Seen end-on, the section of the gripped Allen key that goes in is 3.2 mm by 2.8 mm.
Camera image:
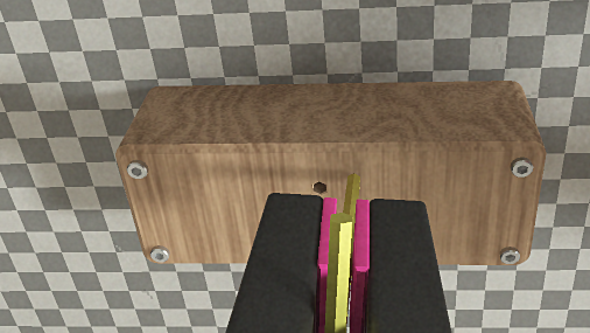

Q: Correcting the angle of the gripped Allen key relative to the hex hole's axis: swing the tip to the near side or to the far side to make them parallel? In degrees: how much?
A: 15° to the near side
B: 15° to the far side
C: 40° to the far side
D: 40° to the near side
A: A
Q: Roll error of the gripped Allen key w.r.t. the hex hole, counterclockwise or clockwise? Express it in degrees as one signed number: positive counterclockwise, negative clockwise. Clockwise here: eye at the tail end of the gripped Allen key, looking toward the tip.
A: -4
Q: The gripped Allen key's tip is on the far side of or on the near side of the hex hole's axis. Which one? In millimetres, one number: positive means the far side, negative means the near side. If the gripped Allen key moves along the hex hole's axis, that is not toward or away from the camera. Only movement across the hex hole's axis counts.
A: -4.8
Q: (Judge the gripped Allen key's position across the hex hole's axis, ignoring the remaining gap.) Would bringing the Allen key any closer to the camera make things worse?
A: Yes
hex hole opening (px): (319, 188)
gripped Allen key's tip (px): (353, 179)
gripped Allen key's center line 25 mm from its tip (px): (347, 233)
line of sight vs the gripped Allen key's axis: 24°
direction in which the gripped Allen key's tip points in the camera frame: [0.08, -0.30, 0.95]
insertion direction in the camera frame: [0.06, -0.54, 0.84]
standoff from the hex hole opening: 1.6 mm
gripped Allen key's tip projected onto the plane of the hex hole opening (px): (354, 174)
